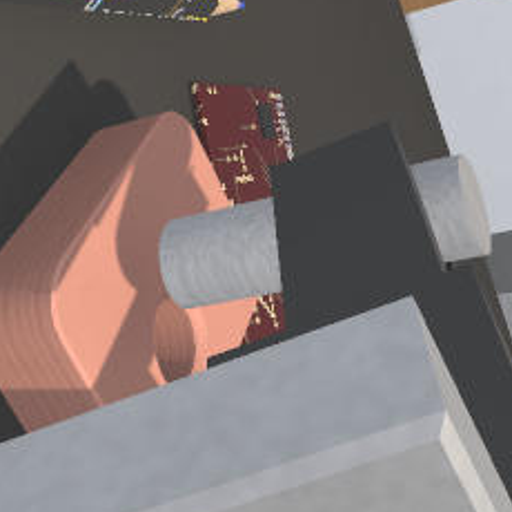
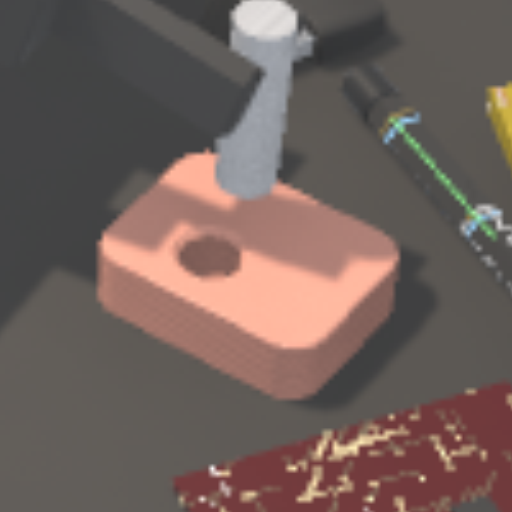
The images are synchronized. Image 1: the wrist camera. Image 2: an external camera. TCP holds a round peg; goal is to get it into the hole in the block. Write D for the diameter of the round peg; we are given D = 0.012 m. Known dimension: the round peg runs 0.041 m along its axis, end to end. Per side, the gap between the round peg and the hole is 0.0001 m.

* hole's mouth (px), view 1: [182, 340]
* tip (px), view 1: [182, 263]
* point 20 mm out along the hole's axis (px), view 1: [304, 323]
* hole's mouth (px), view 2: [210, 252]
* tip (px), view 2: [245, 177]
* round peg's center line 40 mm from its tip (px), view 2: [265, 20]
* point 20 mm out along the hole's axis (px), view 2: [217, 174]
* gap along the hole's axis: 0.80 cm
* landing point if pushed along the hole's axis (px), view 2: [242, 207]
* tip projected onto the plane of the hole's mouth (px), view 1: [134, 272]
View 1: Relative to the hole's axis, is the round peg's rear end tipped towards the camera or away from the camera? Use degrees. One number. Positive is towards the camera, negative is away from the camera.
-2
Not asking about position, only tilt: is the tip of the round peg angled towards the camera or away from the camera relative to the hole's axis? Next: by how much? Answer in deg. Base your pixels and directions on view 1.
towards, 2 deg
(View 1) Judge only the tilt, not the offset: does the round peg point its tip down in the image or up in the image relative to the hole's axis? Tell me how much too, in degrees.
down, 1 deg
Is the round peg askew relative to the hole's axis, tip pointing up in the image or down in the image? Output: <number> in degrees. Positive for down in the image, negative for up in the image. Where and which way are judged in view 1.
1
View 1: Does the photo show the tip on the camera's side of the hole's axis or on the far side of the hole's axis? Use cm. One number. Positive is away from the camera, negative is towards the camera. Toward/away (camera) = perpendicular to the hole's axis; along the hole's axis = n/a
-1.02
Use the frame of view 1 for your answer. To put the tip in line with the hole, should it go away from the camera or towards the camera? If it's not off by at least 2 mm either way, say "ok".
away
